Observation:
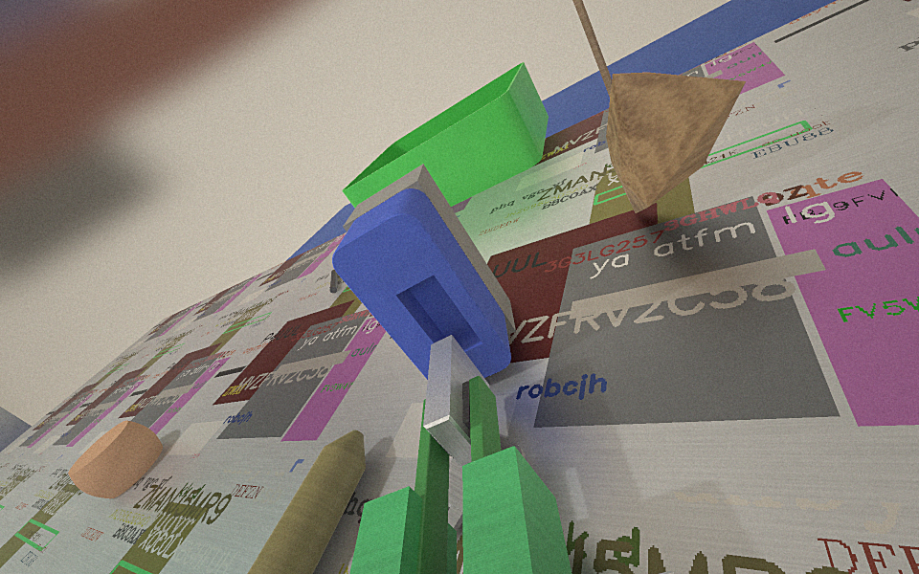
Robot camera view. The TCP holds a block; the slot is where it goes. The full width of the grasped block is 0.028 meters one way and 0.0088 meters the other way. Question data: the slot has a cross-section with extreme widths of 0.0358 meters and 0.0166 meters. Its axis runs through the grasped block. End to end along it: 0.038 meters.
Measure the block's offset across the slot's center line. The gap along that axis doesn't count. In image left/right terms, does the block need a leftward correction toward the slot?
Yes
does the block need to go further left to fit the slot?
yes
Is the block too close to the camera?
No.
